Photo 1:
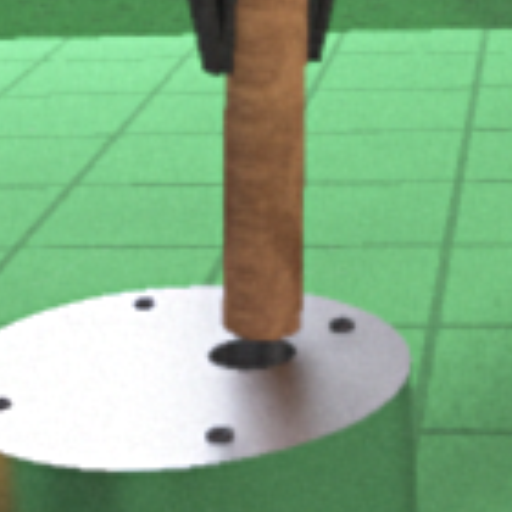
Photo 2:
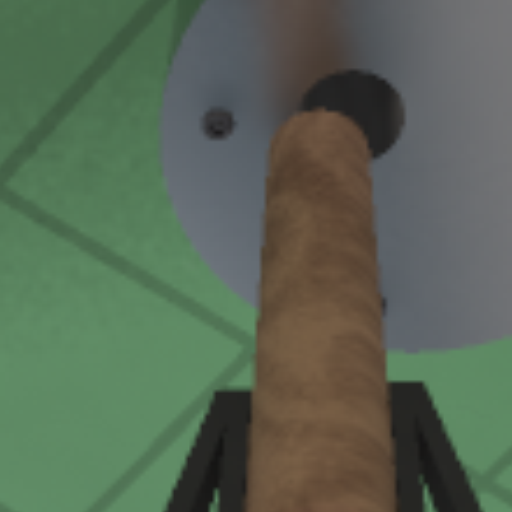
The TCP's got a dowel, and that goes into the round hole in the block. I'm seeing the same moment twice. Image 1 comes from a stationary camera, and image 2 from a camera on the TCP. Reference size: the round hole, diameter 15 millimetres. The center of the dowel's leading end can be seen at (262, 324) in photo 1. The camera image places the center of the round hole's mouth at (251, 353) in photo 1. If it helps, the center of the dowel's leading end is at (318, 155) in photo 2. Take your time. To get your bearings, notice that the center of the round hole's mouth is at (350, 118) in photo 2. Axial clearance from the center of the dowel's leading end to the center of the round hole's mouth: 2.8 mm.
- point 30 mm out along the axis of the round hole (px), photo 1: (242, 177)
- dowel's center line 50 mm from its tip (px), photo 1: (265, 35)
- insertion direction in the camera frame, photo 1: [0.05, 0.99, 0.09]
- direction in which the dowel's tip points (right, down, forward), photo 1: [-0.01, 0.99, 0.12]
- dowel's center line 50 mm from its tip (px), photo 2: (320, 435)
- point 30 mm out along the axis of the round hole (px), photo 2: (368, 265)
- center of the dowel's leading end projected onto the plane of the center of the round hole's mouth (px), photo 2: (317, 143)
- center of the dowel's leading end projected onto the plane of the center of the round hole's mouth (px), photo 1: (263, 340)
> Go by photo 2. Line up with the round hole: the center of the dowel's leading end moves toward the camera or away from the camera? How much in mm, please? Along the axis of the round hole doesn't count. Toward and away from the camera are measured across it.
toward, 3 mm
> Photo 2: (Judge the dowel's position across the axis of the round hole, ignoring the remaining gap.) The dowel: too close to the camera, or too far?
Too far
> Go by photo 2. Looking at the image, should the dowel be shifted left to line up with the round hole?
No
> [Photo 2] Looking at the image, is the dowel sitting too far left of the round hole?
Yes
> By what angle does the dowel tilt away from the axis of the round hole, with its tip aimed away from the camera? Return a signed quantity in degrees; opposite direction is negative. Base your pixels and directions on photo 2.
+3
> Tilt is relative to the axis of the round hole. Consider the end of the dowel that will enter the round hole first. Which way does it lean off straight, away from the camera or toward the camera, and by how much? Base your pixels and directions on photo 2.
Away from the camera, 3°
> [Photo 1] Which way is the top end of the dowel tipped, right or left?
It's tipped right.
